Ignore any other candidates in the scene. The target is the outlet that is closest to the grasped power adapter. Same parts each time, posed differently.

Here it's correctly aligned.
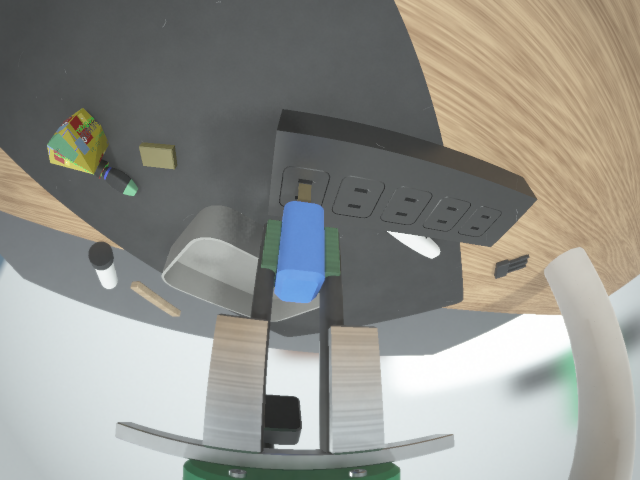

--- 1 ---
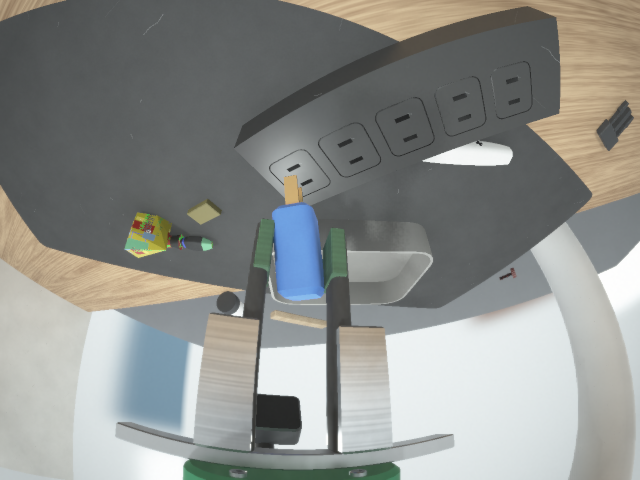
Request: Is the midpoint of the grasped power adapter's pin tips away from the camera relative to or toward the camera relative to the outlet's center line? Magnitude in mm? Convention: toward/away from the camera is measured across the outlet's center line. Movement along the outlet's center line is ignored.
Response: 4.6 mm toward

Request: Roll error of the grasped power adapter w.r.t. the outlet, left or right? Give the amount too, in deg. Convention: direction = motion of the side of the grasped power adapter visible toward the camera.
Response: 22.5° right

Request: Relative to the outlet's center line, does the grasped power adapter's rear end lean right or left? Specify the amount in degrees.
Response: 7.1° right

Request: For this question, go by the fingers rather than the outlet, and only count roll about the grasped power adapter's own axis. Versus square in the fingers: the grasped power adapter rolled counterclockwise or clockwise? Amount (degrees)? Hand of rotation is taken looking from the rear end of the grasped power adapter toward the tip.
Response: 18.5° counterclockwise
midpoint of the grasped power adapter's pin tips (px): (293, 182)
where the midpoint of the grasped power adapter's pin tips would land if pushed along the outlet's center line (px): (294, 168)
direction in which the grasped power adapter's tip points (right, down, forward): [-0.11, -0.95, 0.30]
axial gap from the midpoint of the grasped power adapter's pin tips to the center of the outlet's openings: 11.0 mm

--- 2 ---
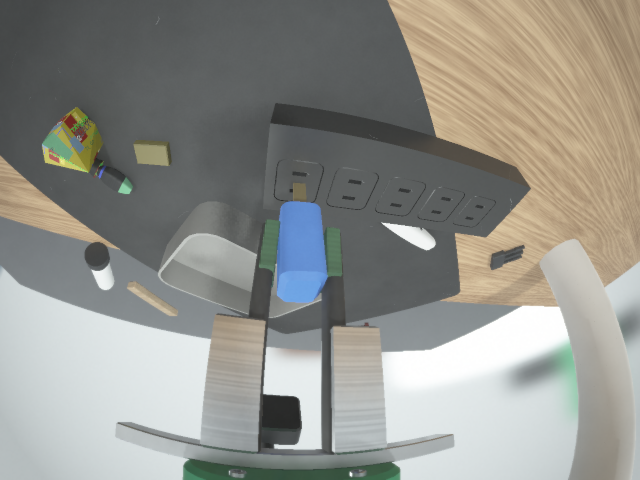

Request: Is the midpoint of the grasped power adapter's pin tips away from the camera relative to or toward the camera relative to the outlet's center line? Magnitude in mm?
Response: 1.6 mm away

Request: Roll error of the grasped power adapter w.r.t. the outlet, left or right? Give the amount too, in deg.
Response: 0.0°

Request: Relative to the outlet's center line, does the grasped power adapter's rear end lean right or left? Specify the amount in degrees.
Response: 2.6° right

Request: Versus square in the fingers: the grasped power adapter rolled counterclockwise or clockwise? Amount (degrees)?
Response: 0.0°
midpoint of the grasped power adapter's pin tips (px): (297, 192)
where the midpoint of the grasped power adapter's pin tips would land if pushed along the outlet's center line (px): (297, 185)
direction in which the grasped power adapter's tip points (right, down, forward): [-0.07, -0.81, 0.58]
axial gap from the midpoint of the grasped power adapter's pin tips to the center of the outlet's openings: 5.9 mm

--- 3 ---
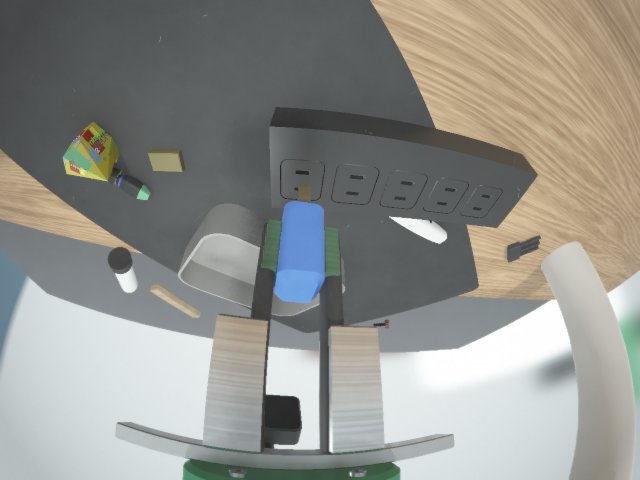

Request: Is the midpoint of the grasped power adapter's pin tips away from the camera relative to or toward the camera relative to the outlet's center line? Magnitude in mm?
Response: 2.0 mm toward

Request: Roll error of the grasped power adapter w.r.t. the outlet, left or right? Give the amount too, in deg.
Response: 5.6° right

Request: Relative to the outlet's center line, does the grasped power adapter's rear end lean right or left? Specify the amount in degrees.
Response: 0.0°

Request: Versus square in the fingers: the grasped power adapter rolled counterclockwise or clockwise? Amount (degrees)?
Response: 0.0°
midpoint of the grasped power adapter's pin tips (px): (303, 193)
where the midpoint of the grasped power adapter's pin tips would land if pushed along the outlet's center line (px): (304, 178)
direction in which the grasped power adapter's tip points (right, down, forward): [0.00, -0.80, 0.60]
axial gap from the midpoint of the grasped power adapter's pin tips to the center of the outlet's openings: 12.2 mm

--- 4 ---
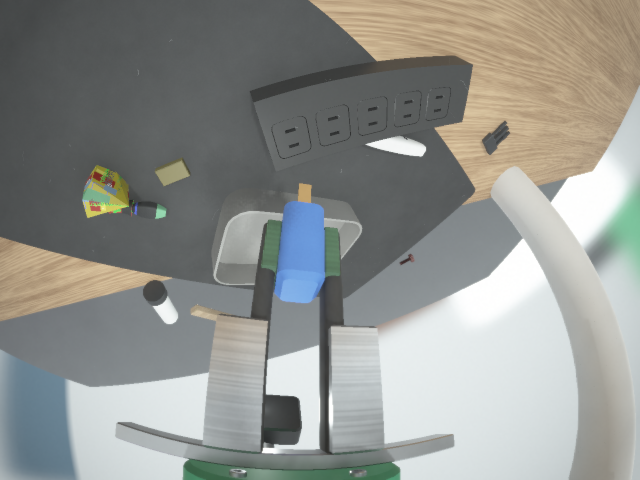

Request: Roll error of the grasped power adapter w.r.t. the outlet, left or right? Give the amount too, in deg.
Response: 19.6° right

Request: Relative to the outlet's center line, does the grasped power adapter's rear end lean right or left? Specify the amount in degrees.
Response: 17.6° left

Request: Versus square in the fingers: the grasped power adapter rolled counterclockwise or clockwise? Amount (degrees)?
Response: 0.0°
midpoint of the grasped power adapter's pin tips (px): (303, 193)
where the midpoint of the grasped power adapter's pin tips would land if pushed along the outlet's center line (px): (281, 141)
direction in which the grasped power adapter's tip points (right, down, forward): [0.00, -0.80, 0.60]
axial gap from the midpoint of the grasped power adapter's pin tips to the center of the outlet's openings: 56.0 mm

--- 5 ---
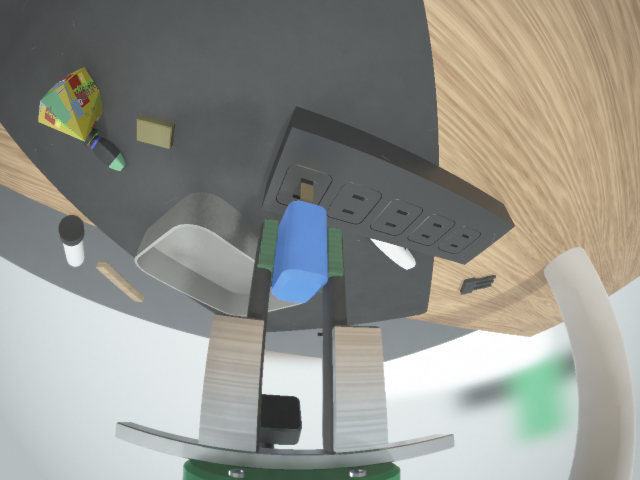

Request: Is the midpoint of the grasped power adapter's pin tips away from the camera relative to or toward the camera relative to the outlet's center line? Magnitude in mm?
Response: 0.2 mm toward

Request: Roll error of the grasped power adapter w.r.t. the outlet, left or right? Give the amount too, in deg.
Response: 0.0°

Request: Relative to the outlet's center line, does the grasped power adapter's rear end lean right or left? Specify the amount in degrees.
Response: 0.0°

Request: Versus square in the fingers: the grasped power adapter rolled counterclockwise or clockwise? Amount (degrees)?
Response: 10.8° clockwise
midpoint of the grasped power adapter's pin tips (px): (303, 193)
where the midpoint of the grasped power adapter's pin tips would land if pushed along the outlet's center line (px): (303, 189)
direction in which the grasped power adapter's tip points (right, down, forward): [0.00, -0.80, 0.59]
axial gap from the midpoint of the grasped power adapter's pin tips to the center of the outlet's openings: 2.9 mm

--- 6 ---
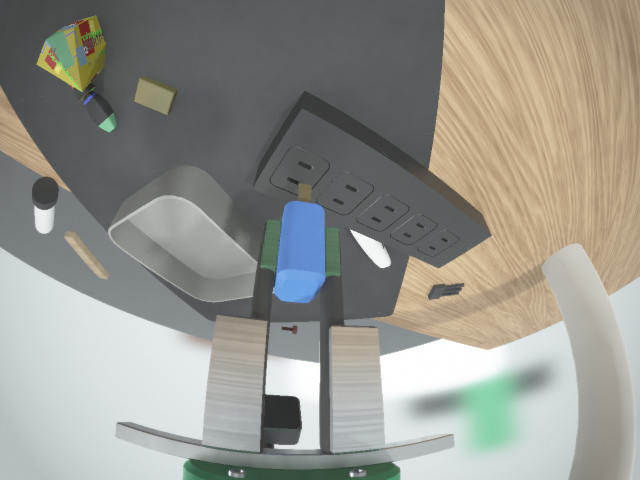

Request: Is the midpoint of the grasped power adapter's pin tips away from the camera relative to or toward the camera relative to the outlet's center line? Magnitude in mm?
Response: 6.1 mm away

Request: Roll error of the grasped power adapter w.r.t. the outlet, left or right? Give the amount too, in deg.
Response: 19.4° left

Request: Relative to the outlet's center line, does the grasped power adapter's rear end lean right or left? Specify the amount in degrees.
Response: 0.1° right

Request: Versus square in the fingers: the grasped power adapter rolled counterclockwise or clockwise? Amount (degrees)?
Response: 1.3° clockwise
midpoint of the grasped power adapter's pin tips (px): (303, 193)
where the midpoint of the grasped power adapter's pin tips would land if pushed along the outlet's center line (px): (303, 182)
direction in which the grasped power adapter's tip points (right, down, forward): [0.00, -0.80, 0.60]
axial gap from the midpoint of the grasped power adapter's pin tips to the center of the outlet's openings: 9.2 mm

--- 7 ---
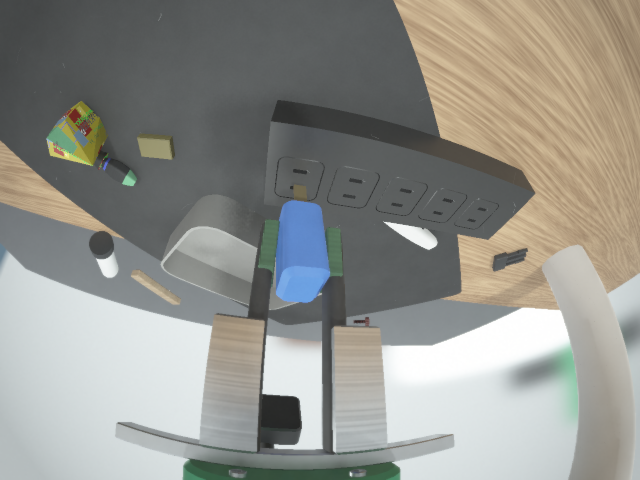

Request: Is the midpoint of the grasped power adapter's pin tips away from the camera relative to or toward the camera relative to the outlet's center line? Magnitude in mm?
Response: 3.9 mm away

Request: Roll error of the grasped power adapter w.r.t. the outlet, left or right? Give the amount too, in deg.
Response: 5.2° right

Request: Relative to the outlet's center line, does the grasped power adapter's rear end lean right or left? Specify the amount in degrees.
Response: 5.2° right

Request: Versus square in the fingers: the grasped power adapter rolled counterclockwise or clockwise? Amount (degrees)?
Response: 5.0° clockwise
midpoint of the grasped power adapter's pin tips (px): (296, 194)
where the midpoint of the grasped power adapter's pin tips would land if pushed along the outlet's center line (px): (297, 185)
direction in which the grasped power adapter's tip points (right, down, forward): [-0.09, -0.78, 0.63]
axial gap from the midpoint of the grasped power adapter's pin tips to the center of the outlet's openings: 7.4 mm
